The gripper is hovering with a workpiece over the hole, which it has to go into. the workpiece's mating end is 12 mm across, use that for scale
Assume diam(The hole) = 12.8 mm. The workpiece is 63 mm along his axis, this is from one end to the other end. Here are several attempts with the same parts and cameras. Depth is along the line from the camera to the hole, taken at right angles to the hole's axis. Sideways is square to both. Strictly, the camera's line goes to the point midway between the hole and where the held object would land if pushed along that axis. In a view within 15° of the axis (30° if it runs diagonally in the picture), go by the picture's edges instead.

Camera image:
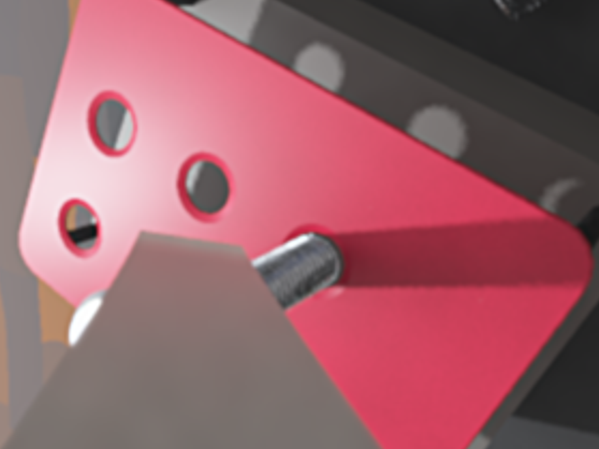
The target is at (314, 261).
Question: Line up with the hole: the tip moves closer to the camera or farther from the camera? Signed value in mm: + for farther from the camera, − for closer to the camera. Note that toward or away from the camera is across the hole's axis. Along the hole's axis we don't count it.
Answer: 0.0

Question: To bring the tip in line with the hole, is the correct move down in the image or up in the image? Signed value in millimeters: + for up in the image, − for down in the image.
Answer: 0.0

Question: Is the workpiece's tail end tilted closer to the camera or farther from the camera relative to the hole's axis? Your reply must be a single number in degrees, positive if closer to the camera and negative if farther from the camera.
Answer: 0.0

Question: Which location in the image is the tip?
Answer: (314, 262)

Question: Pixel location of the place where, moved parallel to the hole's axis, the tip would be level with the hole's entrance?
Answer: (314, 261)

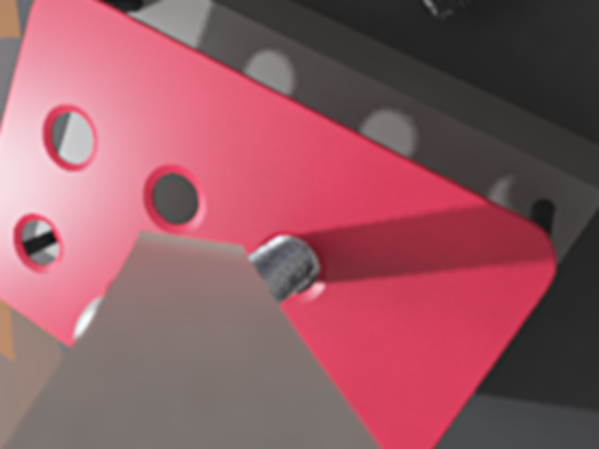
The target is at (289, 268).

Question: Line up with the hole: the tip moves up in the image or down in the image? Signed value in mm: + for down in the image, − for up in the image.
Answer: 1.6

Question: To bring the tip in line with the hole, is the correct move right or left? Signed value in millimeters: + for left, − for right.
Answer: 0.4

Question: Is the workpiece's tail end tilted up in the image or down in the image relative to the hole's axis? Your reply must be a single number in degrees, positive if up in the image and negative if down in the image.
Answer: 2.6

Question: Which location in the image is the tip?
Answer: (290, 262)

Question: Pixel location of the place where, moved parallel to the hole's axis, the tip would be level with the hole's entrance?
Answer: (291, 261)

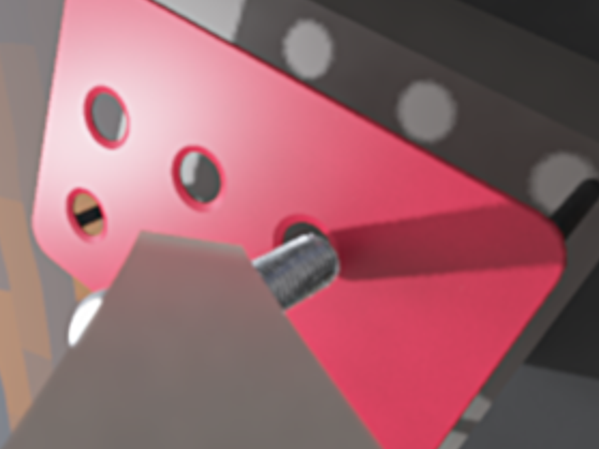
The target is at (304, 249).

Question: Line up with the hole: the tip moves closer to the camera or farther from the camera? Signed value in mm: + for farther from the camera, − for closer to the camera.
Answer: 2.9

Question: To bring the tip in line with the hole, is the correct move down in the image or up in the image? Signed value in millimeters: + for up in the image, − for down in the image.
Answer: 3.4

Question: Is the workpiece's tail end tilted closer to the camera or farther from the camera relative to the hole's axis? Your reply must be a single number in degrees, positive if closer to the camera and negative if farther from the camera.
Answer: 6.8

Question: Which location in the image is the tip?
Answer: (314, 262)

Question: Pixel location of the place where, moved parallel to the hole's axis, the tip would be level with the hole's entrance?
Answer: (322, 256)

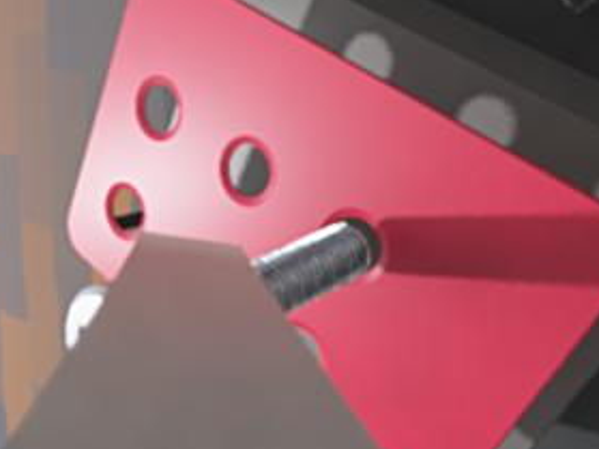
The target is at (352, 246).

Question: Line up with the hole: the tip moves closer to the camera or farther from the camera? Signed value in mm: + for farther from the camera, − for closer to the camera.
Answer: 1.8

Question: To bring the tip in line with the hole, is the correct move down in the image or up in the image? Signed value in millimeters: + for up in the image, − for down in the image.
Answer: 0.7

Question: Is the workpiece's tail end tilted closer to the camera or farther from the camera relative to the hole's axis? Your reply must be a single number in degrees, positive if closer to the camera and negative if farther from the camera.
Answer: -5.4

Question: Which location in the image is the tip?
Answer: (347, 252)

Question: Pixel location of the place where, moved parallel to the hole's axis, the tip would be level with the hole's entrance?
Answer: (360, 246)

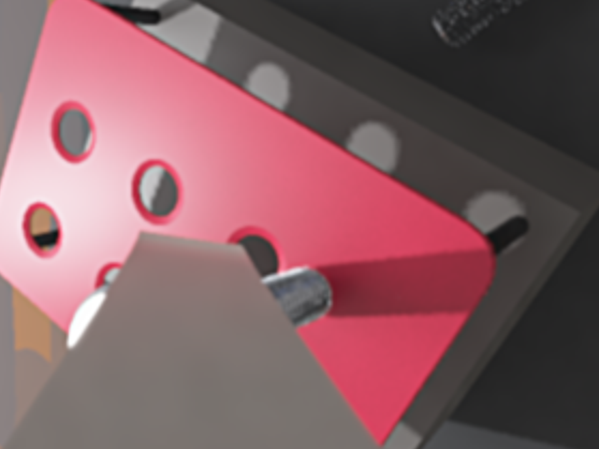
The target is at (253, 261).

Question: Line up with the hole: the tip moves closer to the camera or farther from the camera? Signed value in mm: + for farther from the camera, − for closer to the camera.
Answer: 10.8

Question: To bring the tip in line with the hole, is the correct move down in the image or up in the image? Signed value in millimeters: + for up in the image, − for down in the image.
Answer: 11.5

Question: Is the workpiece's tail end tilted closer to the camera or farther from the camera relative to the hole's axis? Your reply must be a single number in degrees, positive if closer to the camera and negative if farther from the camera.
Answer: 3.2

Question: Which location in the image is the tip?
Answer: (307, 294)

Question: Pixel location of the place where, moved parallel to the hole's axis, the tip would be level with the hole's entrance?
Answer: (312, 291)
